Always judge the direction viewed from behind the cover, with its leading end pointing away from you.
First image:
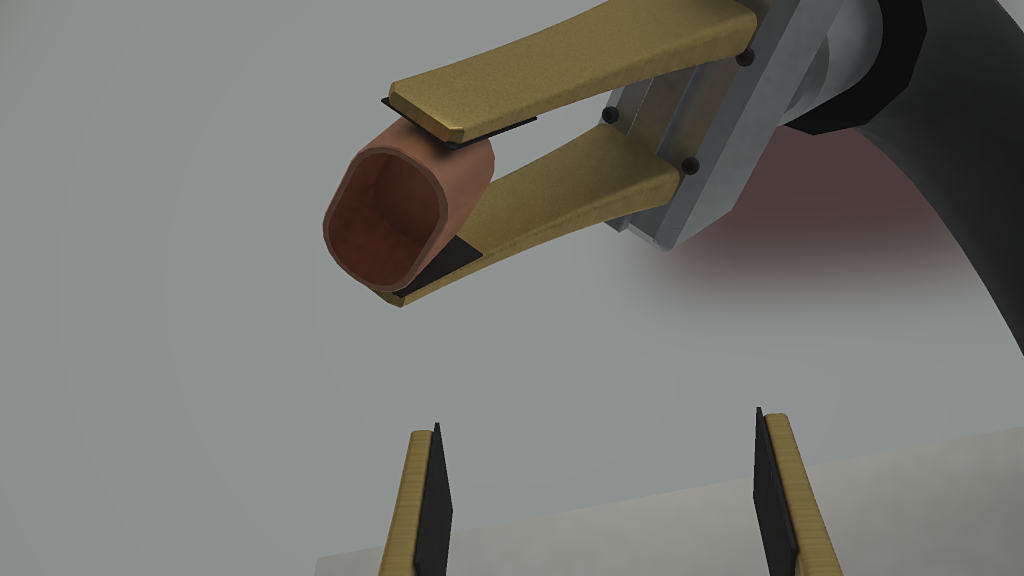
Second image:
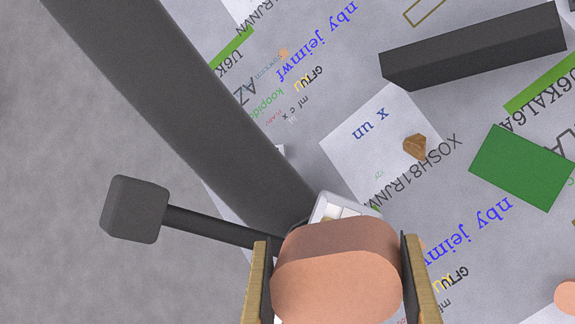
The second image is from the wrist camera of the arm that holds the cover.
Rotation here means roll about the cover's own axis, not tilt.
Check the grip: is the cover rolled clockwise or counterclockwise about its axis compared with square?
Counterclockwise
